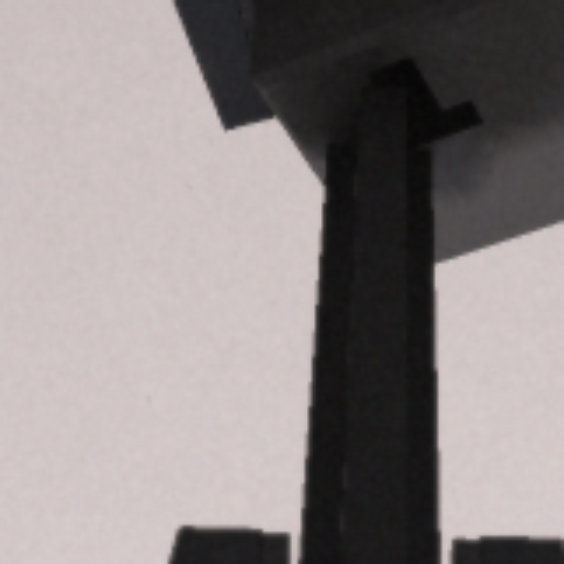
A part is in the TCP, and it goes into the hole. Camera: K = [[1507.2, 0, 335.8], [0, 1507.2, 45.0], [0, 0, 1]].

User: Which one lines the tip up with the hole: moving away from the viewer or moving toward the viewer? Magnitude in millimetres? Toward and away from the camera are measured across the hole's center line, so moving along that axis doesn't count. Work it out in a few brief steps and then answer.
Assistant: Tip at (380, 128), hole at (411, 103)
Gap along the axis ≈ 0.5 mm
Pushed straight in, it lands at (380, 125)
Its miss has a component of 21.0 px away from the viewer
Scale that way ≈ 7.27 px/mm
Offset = 21.0 / 7.27 = 2.9 mm
Answer: Toward, 2.9 mm
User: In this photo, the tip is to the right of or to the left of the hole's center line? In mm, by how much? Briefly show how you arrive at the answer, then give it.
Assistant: Tip at (380, 128), hole at (411, 103)
Gap along the axis ≈ 0.5 mm
Pushed straight in, it lands at (380, 125)
Its miss has a component of 31.8 px to the left
Scale that way ≈ 9.53 px/mm
Offset = 31.8 / 9.53 = 3.3 mm
Answer: Left, 3.3 mm
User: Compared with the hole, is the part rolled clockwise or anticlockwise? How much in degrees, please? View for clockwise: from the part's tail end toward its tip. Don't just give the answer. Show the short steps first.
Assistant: Across its tip, its midline runs from (328, 125) to (433, 131)
Matched to the hole, that would run from (333, 145) to (429, 111)
So it's rolled about 28° clockwise
Answer: Clockwise, 28 deg
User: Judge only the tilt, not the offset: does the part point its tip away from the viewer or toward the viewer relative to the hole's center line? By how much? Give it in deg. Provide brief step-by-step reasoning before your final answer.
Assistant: If it were straight, the part would be seen about 41° from end-on
It's seen about 38° from end-on
Its tail end leans 41 - 38 = 3° toward the viewer, so its tip points away from the viewer
Answer: Away, 3 deg
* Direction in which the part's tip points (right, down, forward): [0.04, -0.57, 0.82]
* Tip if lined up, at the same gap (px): (412, 106)
